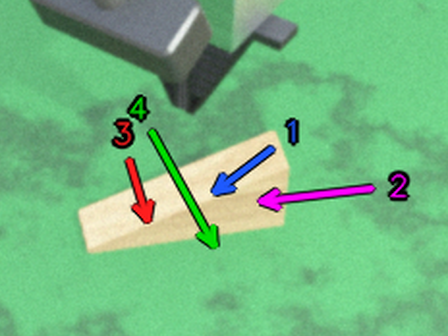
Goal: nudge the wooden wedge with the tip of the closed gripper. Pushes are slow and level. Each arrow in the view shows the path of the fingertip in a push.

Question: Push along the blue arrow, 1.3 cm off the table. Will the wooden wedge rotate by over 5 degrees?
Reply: Yes
